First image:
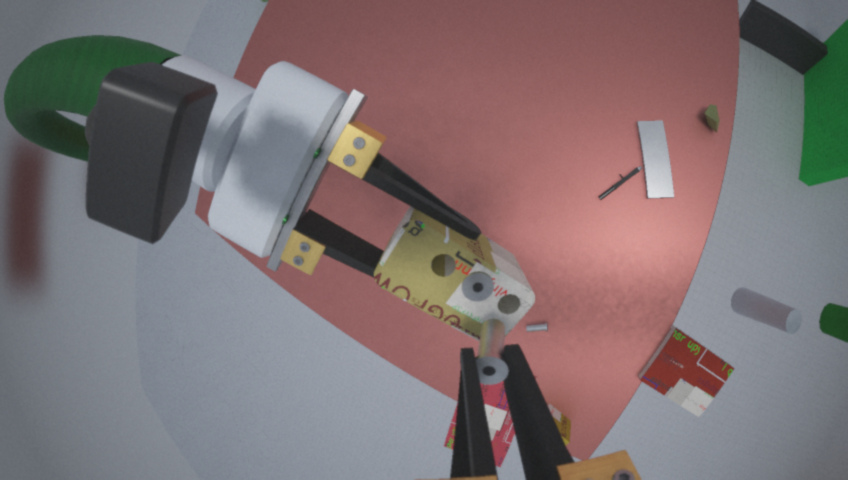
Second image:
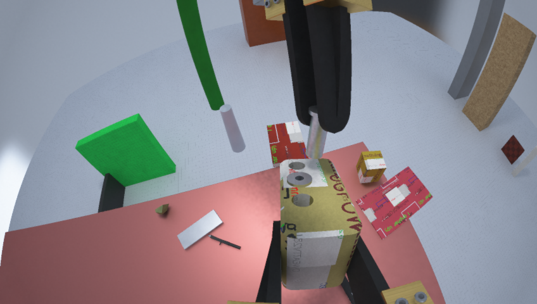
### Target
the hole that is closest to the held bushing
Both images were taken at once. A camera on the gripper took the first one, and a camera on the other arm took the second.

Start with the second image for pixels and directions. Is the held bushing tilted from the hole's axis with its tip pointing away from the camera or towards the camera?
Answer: away
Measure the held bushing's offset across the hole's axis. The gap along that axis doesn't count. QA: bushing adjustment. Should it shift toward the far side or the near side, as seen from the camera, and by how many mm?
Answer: Far side, 2 mm
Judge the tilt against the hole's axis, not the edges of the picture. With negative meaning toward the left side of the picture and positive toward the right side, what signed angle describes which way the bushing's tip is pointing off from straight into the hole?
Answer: -6°
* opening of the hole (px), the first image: [509, 304]
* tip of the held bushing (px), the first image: [493, 328]
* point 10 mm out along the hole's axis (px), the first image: [513, 316]
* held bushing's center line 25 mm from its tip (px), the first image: [489, 367]
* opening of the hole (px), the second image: [296, 165]
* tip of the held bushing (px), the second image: [314, 154]
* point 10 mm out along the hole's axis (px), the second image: [297, 150]
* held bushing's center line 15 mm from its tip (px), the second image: [318, 130]
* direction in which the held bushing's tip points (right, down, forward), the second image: [-0.05, 0.84, 0.54]
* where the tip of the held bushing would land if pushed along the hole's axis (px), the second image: [313, 167]
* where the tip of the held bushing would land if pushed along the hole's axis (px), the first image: [490, 317]
